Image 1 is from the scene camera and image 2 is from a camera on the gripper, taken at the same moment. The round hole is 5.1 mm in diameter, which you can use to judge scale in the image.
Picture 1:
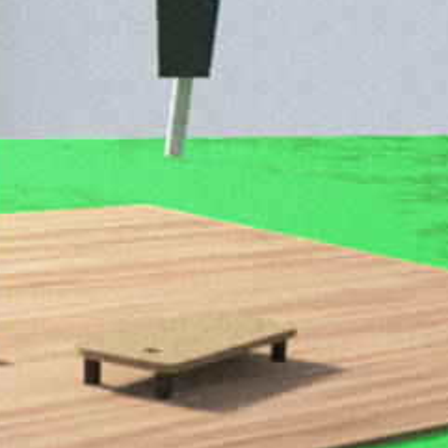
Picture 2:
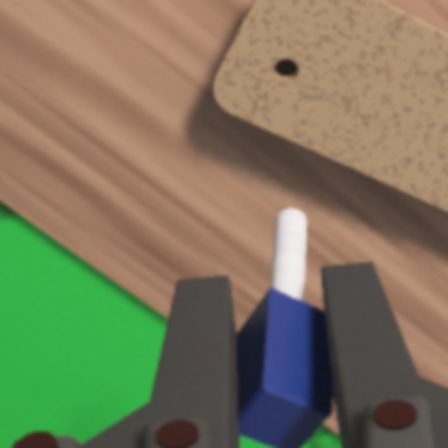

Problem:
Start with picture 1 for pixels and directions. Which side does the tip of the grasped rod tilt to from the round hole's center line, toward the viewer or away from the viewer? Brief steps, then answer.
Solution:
If it were straight, the grasped rod would be seen about 84° from end-on
It's seen about 80° from end-on
Its rear end leans 84 - 80 = 4° toward the viewer, so its tip points away from the viewer
=> Away
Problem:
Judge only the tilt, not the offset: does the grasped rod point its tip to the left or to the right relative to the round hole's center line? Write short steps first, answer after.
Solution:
Tip at [174, 155]
10 mm back along its center line: [178, 118]
If it were straight, that would be at [175, 117]
The difference has a component of 3.2 px to the right
At about 3.73 px/mm, that's 3.2 / 3.73 = 0.9 mm
Its rear end leans asin(0.9 / 10) = 5° that way, so its tip points to the left
=> Left
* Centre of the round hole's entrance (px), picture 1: [152, 350]
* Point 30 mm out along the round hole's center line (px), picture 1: [157, 243]
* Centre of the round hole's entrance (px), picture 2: [286, 70]
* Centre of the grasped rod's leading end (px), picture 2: [291, 221]
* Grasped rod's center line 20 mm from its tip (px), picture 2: [286, 306]
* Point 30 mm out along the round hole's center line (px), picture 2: [287, 134]
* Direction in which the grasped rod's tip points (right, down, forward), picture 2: [0.01, -0.63, 0.78]
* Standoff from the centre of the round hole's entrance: 53.6 mm
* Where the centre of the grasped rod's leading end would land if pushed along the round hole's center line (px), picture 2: [287, 86]
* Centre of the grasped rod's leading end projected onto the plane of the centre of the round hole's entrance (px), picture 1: [165, 351]
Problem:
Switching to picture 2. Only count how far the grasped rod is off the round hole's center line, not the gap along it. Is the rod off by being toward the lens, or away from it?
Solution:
Away from the lens, 3.6 mm.
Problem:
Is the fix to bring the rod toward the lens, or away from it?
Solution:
Toward the lens, 3.6 mm.
